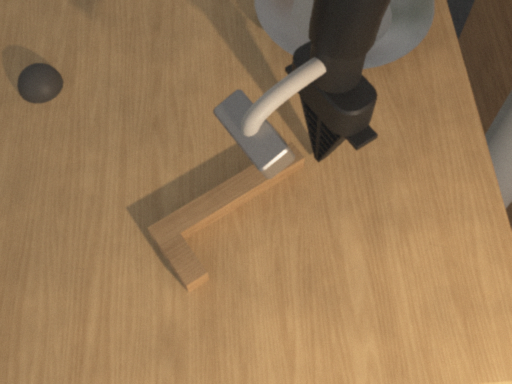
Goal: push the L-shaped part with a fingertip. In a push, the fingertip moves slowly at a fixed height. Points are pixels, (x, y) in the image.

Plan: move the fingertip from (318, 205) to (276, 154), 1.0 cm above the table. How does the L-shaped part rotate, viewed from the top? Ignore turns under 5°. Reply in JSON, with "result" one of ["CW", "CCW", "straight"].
{"result": "CCW"}
